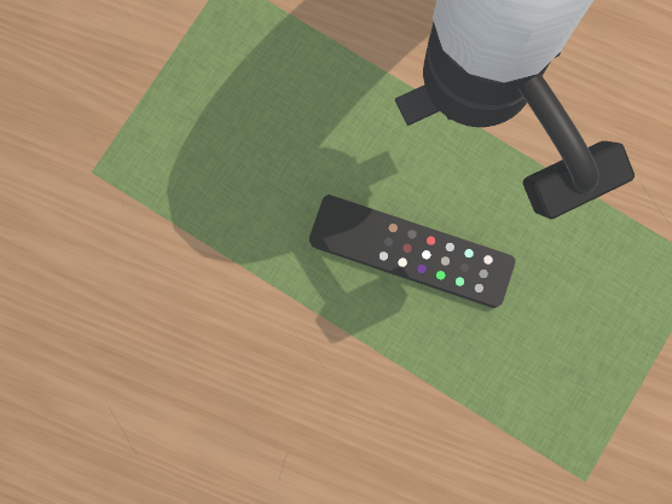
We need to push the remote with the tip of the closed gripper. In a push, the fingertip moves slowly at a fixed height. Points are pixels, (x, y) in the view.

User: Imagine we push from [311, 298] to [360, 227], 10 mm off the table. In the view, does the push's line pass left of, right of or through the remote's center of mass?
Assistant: Left of it

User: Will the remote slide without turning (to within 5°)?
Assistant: No
